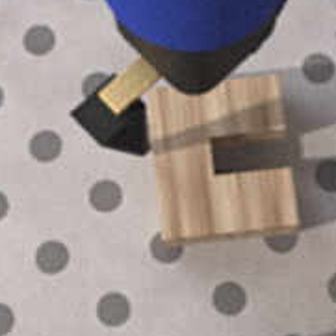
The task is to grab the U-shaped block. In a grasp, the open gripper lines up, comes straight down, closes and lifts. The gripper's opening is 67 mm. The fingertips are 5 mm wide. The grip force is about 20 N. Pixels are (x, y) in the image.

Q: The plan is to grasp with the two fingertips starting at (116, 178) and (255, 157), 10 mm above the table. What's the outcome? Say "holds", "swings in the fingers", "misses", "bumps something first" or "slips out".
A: holds
